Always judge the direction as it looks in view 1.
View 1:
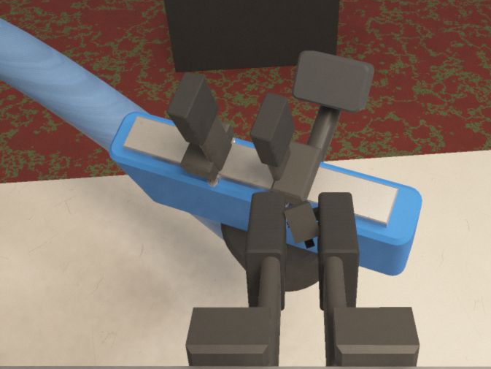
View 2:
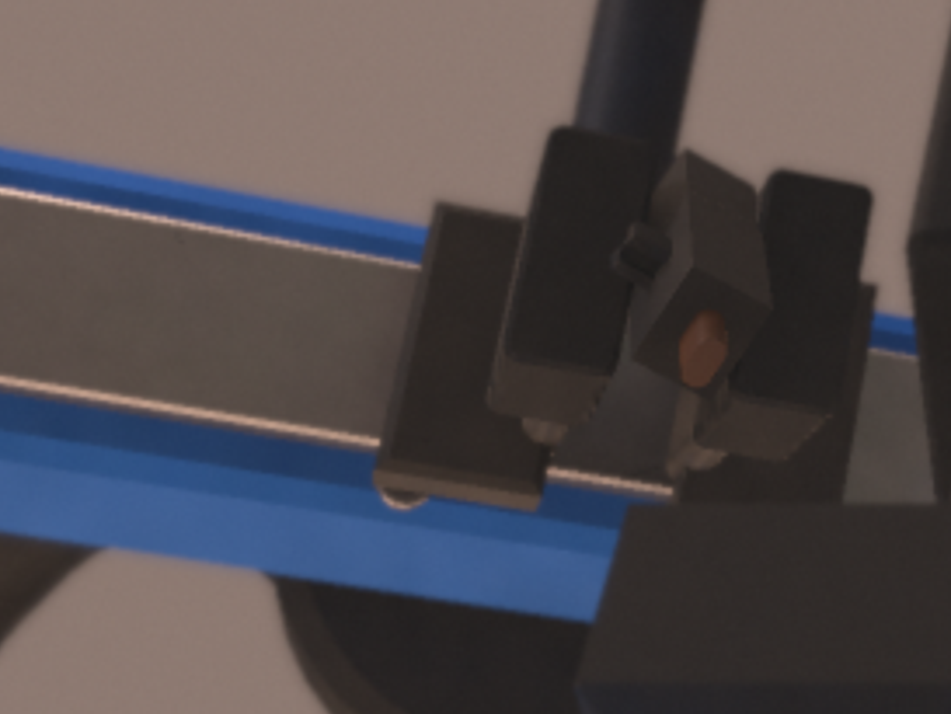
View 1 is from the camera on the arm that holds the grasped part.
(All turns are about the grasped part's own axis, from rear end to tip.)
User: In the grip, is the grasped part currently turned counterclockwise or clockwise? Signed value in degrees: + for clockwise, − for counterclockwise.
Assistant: -19
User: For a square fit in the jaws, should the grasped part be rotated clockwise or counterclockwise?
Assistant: Clockwise
